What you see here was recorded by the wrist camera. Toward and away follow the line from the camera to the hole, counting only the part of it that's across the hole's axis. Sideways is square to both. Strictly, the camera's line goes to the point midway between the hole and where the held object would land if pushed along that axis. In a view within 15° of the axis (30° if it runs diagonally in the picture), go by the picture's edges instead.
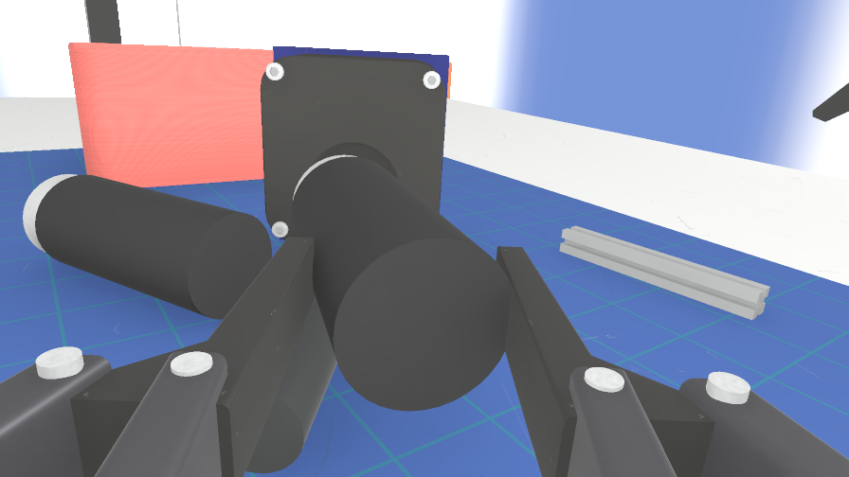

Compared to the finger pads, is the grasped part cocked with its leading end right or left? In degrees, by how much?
17° left
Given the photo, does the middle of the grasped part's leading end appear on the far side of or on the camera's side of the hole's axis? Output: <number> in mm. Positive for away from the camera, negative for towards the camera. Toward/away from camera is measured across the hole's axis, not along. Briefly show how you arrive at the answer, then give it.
Leading end at (342, 203), hole at (353, 188)
Gap along the axis ≈ 32.7 mm
Pushed straight in, it lands at (353, 178)
Its miss has a component of 8.8 px towards the camera
Scale that way ≈ 2.65 px/mm
Offset = 8.8 / 2.65 = 3.3 mm
=> -3.3
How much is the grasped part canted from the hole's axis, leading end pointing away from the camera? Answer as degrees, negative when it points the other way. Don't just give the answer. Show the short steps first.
Leading end at (342, 203)
50 mm back along its center line: (380, 258)
If it were straight, that would be at (315, 263)
The difference has a component of 25.6 px towards the camera
At about 4.07 px/mm, that's 25.6 / 4.07 = 6.3 mm
Its tail end leans asin(6.3 / 50) = 7° that way, so its leading end points away from the camera
=> 7
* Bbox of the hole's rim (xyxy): [310, 145, 396, 228]
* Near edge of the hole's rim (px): (370, 149)
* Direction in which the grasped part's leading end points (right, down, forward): [-0.31, -0.31, 0.90]
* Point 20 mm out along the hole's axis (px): (347, 202)
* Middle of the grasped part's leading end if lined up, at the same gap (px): (342, 214)
